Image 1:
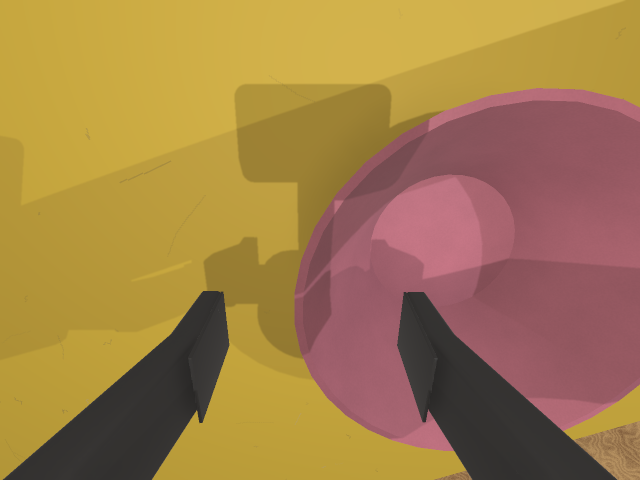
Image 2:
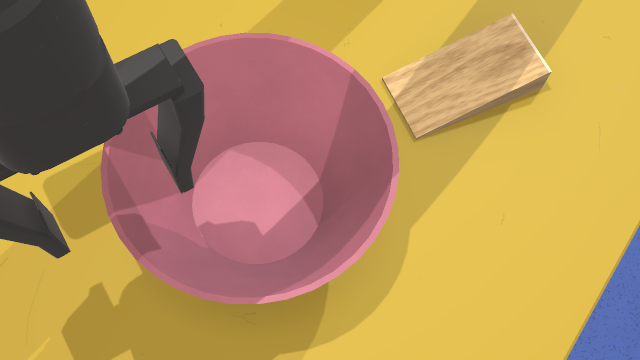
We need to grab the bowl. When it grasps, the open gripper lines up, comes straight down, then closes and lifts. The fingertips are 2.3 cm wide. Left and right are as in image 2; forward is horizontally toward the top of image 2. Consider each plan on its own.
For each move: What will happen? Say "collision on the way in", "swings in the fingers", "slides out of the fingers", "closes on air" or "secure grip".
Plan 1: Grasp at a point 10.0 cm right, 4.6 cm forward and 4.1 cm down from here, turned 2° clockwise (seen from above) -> collision on the way in
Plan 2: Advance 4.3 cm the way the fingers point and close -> swings in the fingers
